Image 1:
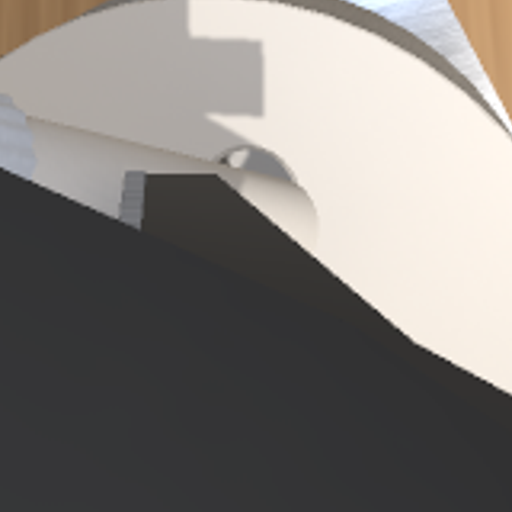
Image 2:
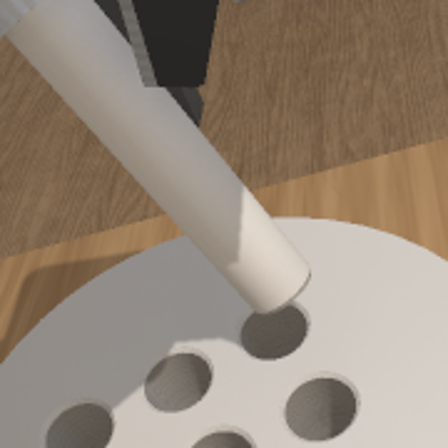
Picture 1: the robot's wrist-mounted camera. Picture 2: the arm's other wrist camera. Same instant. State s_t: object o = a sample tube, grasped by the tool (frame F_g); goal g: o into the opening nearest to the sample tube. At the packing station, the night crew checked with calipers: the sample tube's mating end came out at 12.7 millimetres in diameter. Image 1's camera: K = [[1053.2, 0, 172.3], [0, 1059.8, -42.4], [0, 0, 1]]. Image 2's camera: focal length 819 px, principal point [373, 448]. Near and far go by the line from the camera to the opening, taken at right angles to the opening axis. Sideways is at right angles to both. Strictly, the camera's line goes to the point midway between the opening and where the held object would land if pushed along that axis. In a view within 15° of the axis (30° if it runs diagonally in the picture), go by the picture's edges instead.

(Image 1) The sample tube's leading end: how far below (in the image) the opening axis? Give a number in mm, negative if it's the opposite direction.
1

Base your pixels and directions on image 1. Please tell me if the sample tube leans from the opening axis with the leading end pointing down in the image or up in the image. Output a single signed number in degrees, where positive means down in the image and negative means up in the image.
17

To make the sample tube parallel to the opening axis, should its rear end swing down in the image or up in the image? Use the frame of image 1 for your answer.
Down

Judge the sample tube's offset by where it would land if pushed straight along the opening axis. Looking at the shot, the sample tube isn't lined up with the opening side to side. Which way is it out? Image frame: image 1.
Right

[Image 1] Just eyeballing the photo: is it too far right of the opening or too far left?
It's too far right.

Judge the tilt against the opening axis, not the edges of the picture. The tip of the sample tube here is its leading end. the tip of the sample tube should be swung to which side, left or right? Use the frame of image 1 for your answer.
left
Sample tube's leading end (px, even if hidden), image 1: [279, 228]
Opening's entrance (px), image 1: [248, 197]
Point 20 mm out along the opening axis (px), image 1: [230, 235]
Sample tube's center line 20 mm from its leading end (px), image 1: [193, 213]
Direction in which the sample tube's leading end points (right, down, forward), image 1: [0.58, 0.28, 0.76]
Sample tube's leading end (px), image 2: [285, 291]
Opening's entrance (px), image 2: [272, 328]
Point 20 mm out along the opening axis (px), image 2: [241, 259]
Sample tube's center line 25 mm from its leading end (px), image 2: [188, 179]
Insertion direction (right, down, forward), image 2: [0.15, 0.46, 0.87]
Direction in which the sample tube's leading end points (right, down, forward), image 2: [0.56, 0.62, 0.55]
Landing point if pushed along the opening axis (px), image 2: [300, 330]
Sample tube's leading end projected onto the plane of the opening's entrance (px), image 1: [286, 206]

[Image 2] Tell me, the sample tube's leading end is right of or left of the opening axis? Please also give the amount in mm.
5 mm right
